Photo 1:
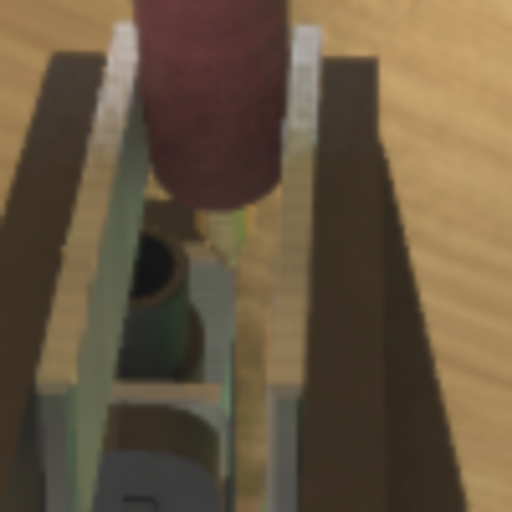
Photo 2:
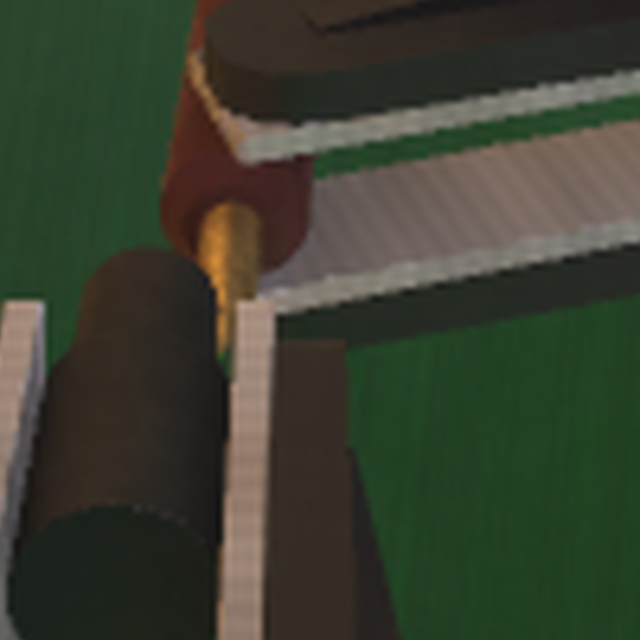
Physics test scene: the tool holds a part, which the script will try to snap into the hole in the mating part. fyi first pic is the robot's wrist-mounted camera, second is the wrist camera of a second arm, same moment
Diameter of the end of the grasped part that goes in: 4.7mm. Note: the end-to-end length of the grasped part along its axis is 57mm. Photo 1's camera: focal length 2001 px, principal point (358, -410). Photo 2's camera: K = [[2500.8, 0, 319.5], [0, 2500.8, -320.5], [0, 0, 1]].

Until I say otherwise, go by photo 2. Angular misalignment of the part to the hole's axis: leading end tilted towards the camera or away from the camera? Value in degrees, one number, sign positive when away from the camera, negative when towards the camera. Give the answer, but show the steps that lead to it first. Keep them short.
Leading end at (216, 355)
20 mm back along its center line: (237, 198)
If it were straight, that would be at (226, 209)
The difference has a component of 12.4 px towards the camera
At about 11.42 px/mm, that's 12.4 / 11.42 = 1.1 mm
Its tail end leans asin(1.1 / 20) = 3° that way, so its leading end points away from the camera
Answer: 3
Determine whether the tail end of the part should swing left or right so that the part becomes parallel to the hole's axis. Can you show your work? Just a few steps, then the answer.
Leading end at (216, 355)
20 mm back along its center line: (237, 198)
If it were straight, that would be at (226, 209)
The difference has a component of 9.3 px right
At about 12.88 px/mm, that's 9.3 / 12.88 = 0.7 mm
Its tail end leans asin(0.7 / 20) = 2° that way, so its leading end points left
Answer: Left
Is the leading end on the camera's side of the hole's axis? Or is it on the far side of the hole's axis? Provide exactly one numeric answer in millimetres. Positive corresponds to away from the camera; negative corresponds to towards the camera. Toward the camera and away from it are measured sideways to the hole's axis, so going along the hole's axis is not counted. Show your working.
Photo 2: leading end at (216, 355), hole at (150, 304)
Photo 1: leading end at (228, 267), hole at (138, 265)
Let g be the gap along the axis, d the offset away from photo 2's camera, and s the offset to the right in photo 2
s ≈ 4.8 mm
In photo 2 it looks -3.0 mm out along the axis: 0.53 g - 0.85 d + 0.02 s = -3.0
In photo 1 it looks 7.7 mm across the axis (right is positive): 1.0 d - 0.02 s = 7.7
Solving: g = 6.7 mm, d = 7.8 mm
Answer: 7.8
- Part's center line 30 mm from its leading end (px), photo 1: (214, 57)
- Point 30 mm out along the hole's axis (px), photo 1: (134, 52)
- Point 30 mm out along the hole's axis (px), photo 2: (175, 94)
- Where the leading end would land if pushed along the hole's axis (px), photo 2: (212, 410)
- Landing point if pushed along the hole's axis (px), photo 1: (227, 309)
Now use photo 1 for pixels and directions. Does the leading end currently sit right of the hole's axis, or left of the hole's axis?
Right
